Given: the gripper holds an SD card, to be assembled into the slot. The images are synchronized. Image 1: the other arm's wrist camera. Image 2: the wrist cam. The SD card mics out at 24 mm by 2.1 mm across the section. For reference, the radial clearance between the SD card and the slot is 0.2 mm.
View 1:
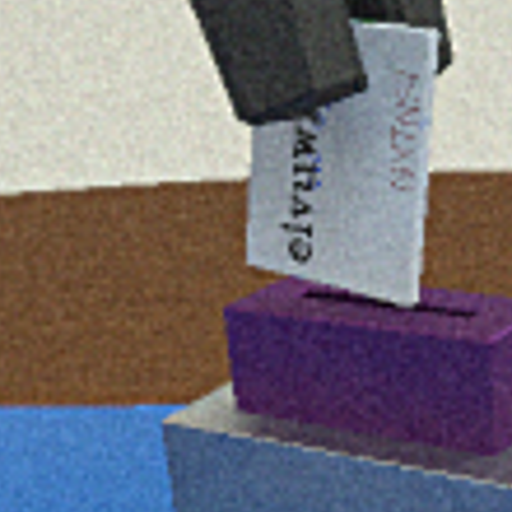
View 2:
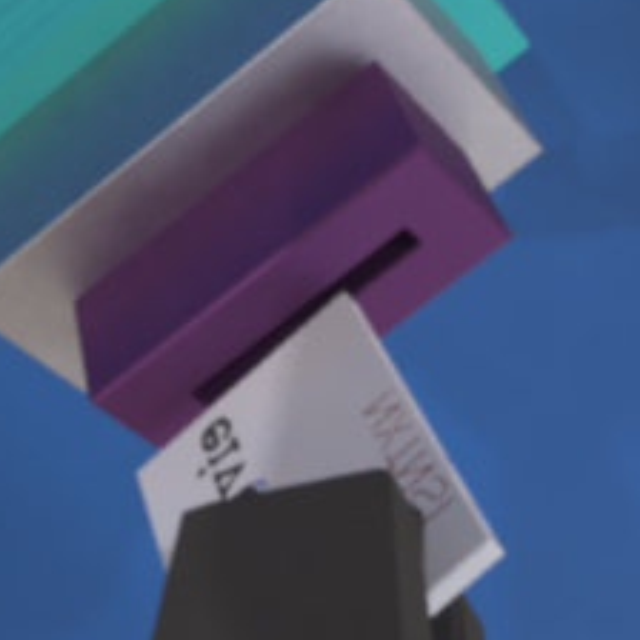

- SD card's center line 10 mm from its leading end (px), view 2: [277, 459]
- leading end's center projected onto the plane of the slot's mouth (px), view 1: [330, 297]
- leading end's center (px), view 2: [246, 387]
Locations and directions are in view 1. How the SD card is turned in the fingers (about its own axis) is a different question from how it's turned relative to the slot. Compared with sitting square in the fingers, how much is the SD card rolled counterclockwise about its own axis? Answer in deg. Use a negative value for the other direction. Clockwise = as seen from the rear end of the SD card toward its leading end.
14
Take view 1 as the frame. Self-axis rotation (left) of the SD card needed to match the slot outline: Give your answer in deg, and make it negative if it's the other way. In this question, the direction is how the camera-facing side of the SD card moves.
-1
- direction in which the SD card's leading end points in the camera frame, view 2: [-0.31, -0.39, 0.87]
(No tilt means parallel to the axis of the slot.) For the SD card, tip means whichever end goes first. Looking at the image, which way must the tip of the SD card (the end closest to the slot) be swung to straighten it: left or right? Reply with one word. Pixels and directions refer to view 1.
right
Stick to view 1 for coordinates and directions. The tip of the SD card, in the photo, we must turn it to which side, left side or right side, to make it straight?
right
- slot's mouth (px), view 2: [304, 321]
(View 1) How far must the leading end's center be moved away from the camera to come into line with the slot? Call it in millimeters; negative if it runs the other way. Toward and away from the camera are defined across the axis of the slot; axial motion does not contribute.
-4.0
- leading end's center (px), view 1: [329, 283]
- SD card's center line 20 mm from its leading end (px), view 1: [338, 120]
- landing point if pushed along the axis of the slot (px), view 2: [242, 373]
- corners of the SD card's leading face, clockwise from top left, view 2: [136, 471], [342, 290], [356, 303], [152, 482]
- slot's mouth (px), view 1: [383, 302]
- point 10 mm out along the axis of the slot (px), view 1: [377, 221]
